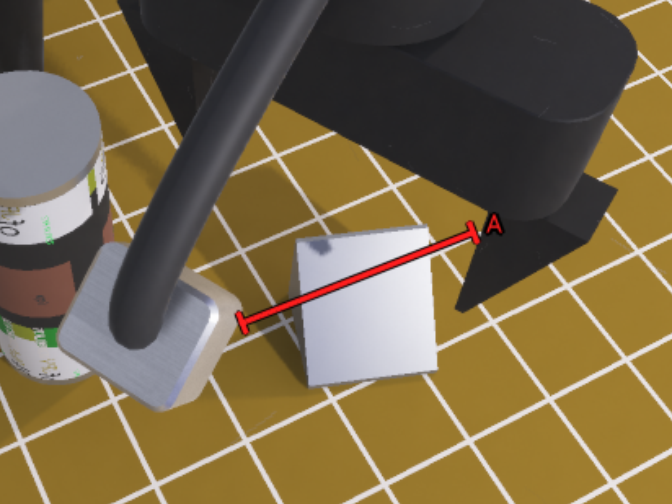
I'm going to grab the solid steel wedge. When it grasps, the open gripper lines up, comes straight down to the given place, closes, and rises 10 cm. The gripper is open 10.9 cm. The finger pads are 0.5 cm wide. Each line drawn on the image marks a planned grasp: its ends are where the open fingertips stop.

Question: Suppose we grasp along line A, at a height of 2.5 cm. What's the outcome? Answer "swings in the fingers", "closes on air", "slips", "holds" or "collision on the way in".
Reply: holds
